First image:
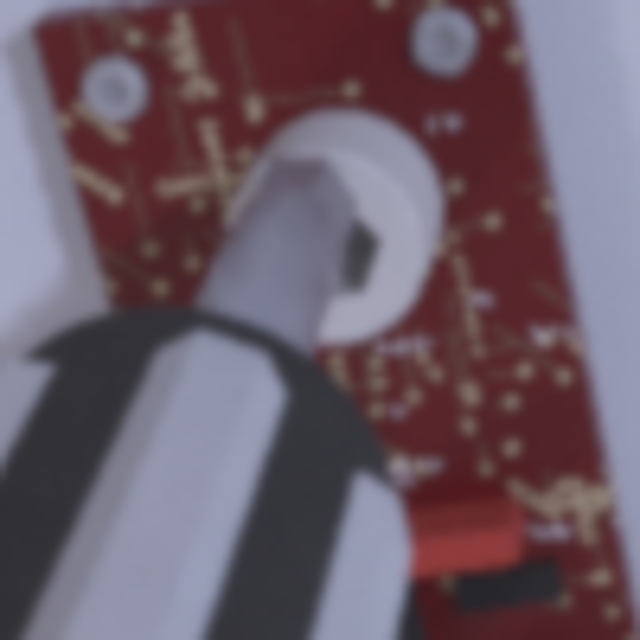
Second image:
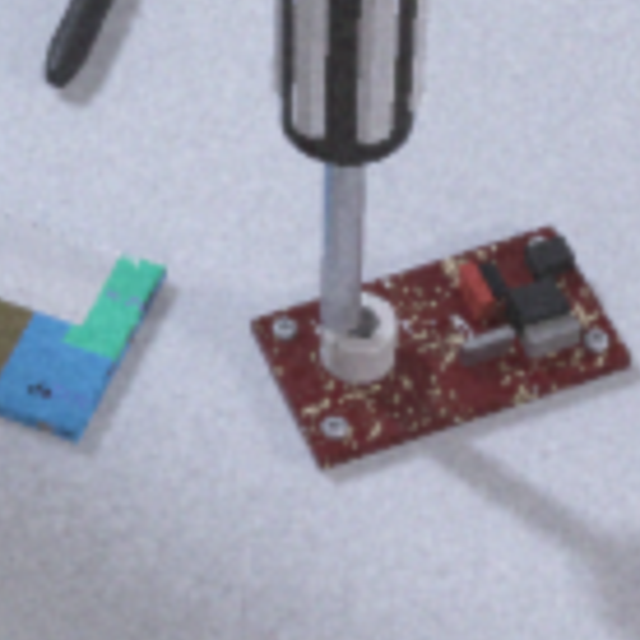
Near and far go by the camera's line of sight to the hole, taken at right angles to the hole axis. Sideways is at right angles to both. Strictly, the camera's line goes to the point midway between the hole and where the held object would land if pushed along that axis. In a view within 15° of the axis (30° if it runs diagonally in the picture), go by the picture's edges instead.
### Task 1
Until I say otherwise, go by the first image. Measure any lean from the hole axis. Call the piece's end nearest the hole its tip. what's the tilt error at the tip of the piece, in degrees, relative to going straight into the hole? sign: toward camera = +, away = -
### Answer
-2°
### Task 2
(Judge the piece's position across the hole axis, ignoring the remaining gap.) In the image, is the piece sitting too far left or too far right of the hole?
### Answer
Left
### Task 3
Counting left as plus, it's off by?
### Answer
2.9 mm
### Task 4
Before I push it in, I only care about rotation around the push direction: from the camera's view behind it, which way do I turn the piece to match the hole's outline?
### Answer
Counterclockwise
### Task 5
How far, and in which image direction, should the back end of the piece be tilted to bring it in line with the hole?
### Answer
2° to the left
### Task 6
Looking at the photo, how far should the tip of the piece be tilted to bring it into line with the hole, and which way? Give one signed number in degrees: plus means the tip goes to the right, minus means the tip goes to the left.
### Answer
2°
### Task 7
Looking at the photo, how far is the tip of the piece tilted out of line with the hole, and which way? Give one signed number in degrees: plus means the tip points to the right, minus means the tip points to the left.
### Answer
-2°
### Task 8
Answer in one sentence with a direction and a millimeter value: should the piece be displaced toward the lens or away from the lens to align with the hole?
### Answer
It should be displaced 3.4 mm away from the lens.
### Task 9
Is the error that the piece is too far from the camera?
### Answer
No
